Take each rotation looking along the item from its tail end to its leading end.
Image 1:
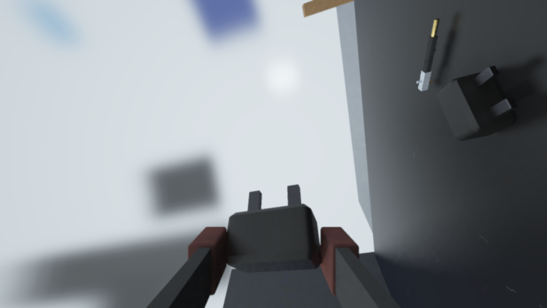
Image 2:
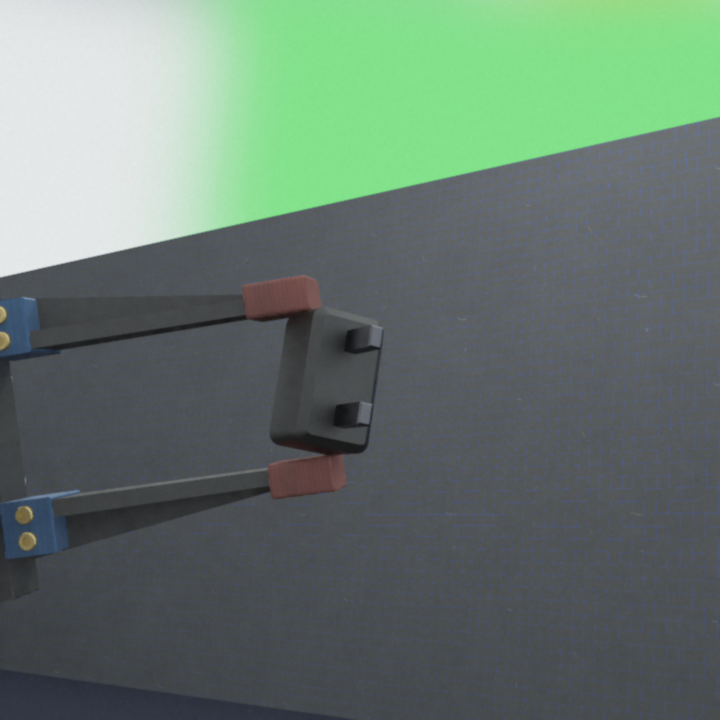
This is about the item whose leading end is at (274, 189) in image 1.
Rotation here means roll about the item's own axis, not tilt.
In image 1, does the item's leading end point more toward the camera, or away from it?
Away
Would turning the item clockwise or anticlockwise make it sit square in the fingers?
Clockwise
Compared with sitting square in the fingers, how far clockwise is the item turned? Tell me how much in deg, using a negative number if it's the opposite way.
-18
